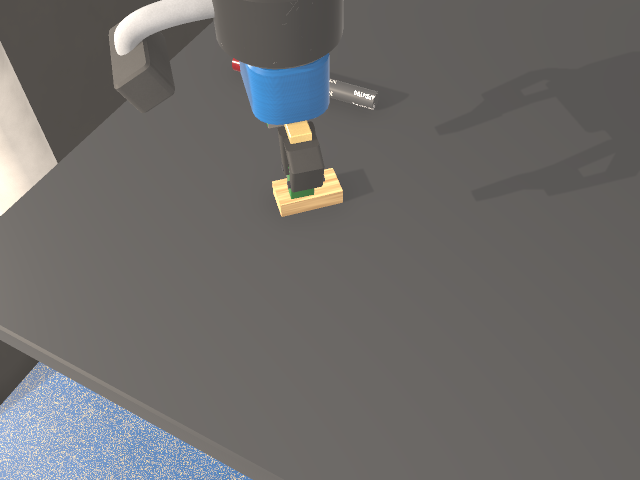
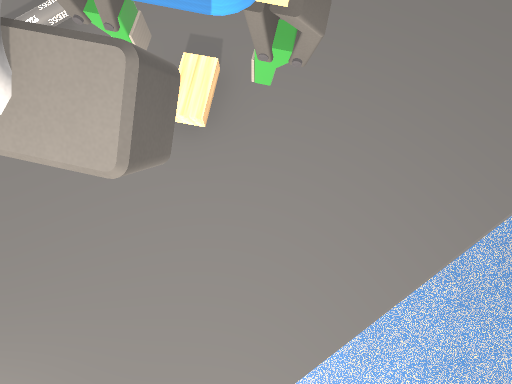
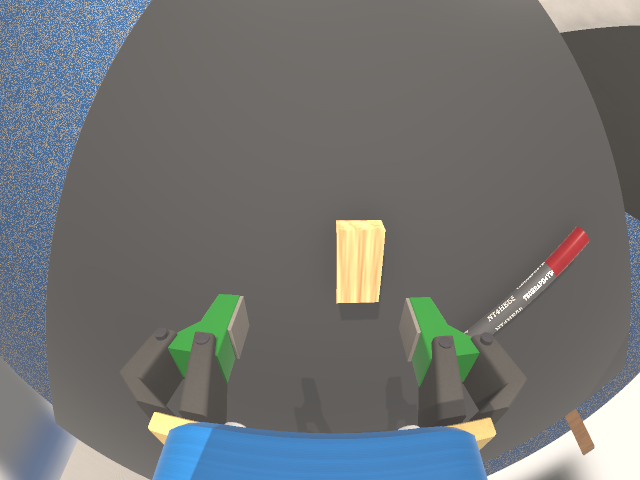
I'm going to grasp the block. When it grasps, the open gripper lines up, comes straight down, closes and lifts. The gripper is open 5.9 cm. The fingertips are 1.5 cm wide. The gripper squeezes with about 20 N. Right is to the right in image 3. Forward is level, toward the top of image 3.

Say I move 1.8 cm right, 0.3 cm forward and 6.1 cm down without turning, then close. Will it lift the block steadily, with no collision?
Yes
